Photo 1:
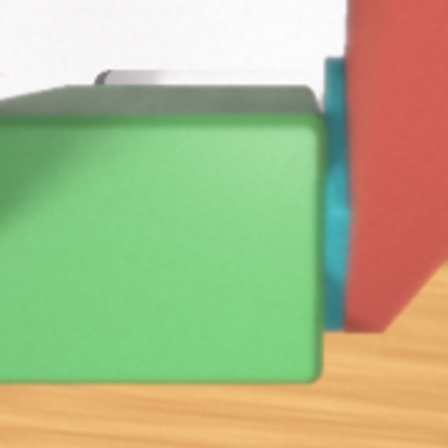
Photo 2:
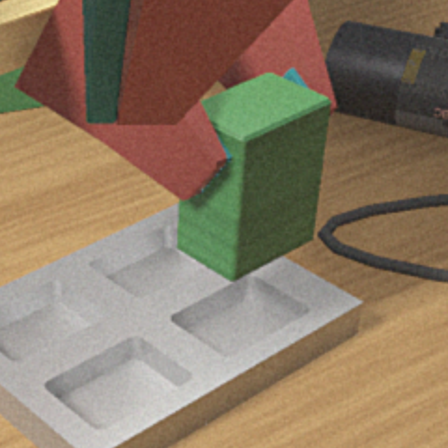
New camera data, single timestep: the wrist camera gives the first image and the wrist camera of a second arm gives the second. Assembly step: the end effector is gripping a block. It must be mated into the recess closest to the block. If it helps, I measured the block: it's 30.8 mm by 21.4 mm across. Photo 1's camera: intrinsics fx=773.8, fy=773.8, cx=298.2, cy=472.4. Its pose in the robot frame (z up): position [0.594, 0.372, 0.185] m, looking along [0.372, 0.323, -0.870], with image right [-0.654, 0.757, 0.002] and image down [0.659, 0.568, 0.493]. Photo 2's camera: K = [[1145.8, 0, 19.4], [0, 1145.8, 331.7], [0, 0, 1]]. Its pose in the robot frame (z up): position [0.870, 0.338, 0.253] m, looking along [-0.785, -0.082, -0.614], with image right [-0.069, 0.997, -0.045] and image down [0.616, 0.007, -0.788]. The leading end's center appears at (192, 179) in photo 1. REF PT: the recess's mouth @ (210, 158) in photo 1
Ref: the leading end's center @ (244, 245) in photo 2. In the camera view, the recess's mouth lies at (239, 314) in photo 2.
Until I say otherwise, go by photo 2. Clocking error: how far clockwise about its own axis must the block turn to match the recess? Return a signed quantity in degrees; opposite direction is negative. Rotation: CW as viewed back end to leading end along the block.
0
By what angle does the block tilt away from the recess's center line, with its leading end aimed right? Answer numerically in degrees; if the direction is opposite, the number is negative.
0
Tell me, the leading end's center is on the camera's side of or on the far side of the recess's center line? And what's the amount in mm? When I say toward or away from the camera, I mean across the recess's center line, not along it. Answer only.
Far side, 0.3 mm
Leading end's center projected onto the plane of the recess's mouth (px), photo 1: (210, 155)
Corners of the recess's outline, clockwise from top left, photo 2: (166, 317), (250, 273), (313, 310), (227, 359)
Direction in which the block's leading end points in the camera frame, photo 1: [0.00, -0.49, 0.87]
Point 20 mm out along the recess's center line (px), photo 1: (195, 179)
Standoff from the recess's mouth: 22.5 mm
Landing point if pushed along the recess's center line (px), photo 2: (238, 313)
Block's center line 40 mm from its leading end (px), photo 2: (256, 108)
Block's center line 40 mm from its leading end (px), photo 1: (133, 259)
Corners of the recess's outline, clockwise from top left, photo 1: (90, 70), (320, 70), (318, 237), (110, 237)
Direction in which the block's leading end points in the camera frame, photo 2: [0.05, 0.79, 0.61]
